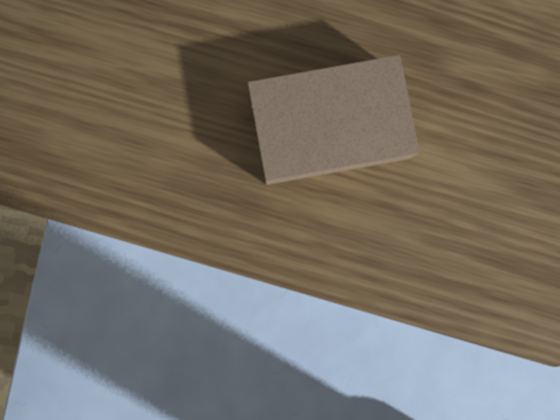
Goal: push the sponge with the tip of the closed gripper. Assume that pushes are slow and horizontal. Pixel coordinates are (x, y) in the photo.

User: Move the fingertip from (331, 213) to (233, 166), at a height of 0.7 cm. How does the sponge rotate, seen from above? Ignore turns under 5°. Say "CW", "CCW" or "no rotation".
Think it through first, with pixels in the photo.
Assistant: In the photo, it goes mostly left.
The center of mass is at (331, 121).
The push's line passes below the center of mass.
Pushing left, below the center of mass, turns it clockwise.
Answer: CW
